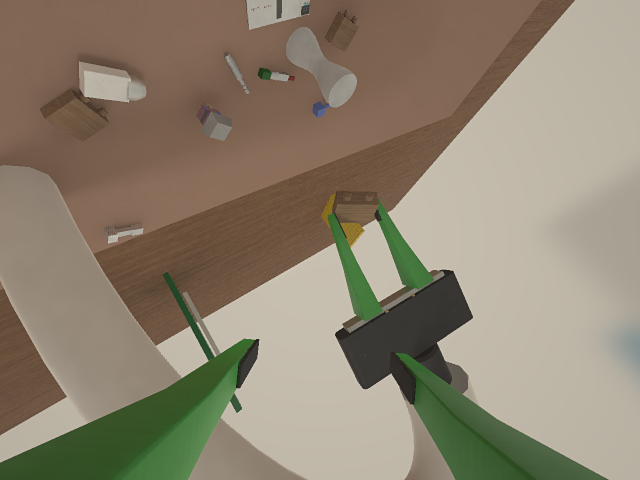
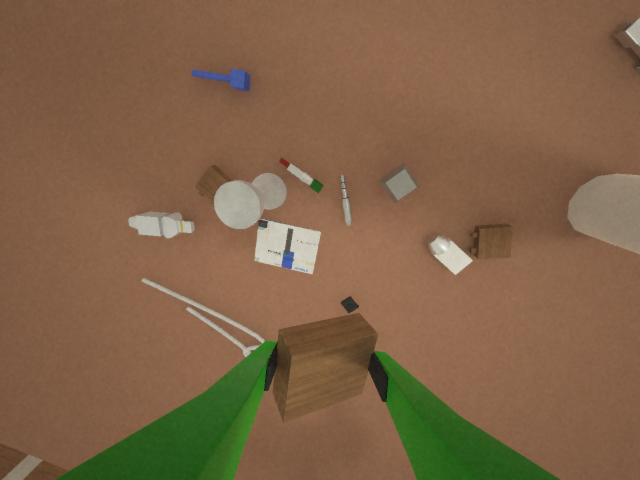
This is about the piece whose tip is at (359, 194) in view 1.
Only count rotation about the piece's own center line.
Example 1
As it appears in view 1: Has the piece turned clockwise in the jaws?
yes
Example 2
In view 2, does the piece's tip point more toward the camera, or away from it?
away
